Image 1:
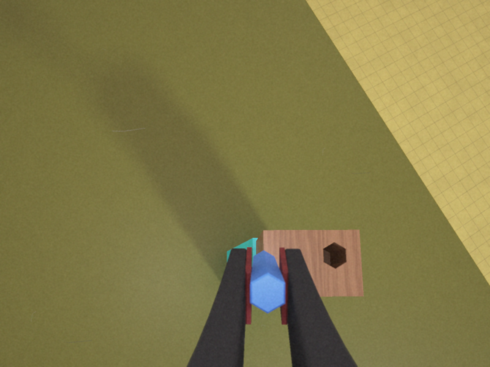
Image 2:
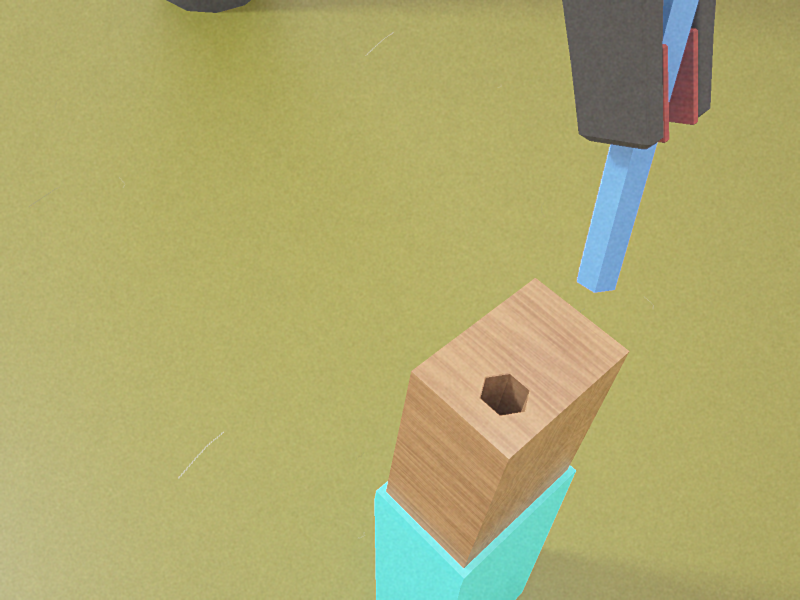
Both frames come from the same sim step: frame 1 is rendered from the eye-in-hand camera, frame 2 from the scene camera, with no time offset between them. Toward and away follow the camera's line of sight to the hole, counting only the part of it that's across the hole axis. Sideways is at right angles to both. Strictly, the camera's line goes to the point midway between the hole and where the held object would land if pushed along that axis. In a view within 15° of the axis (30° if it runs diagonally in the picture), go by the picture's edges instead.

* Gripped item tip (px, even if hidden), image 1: (263, 262)
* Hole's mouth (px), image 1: (334, 255)
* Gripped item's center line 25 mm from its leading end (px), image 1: (264, 269)
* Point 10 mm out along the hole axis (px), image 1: (340, 253)
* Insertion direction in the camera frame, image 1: [-0.03, 0.22, 0.98]
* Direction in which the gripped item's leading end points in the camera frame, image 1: [0.03, 0.07, 1.00]
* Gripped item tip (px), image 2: (596, 280)
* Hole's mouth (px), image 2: (505, 393)
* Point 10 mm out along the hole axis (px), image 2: (514, 368)
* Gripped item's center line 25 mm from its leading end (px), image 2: (619, 194)
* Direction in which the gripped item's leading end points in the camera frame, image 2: [-0.06, 0.74, 0.67]
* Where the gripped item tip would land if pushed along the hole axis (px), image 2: (583, 311)
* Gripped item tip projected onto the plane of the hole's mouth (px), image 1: (261, 263)
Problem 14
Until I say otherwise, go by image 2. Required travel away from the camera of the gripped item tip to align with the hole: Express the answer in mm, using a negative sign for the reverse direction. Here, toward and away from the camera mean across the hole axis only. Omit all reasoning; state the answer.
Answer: -32.6
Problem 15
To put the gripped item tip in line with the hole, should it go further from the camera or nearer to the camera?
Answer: Nearer
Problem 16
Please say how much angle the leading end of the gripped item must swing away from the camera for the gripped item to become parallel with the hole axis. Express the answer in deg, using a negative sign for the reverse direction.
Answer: 7
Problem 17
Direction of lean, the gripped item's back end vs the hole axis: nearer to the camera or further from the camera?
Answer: Further
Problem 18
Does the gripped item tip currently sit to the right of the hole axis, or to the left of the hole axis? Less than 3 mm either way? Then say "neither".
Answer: Right
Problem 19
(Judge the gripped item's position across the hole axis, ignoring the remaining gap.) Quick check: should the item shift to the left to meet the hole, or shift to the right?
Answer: It should shift to the left.
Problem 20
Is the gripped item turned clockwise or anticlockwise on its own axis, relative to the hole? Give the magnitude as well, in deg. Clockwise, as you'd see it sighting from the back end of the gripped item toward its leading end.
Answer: 1° clockwise
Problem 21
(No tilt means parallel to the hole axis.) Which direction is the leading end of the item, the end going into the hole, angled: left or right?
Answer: right
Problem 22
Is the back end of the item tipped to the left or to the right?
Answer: left
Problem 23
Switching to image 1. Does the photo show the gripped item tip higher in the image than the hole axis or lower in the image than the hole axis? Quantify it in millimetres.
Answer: 3.7 mm lower
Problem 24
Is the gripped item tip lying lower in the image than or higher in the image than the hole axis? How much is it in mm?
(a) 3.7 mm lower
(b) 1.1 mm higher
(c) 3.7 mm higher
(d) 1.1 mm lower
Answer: a
